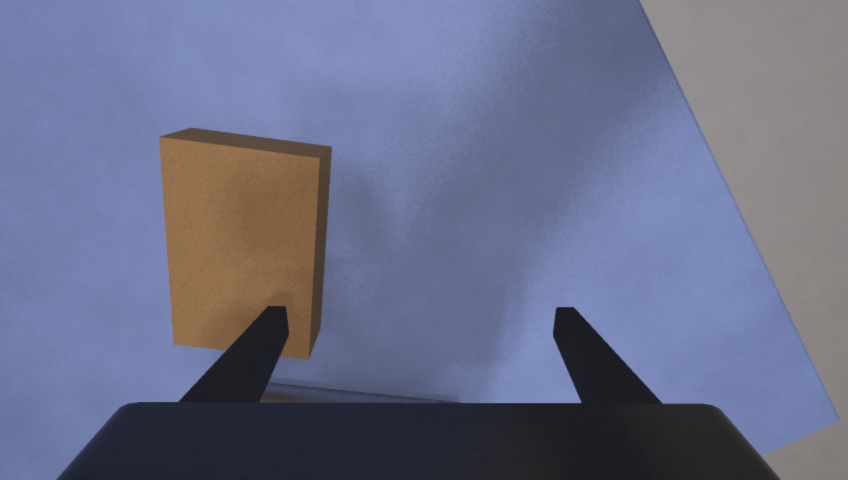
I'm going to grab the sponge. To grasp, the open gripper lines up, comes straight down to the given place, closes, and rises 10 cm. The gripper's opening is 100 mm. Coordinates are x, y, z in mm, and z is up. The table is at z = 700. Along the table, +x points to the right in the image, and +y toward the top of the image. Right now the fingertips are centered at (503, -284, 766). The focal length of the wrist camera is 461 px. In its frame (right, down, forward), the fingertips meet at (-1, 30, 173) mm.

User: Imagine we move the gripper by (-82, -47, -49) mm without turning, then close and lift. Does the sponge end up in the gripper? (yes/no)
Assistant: no
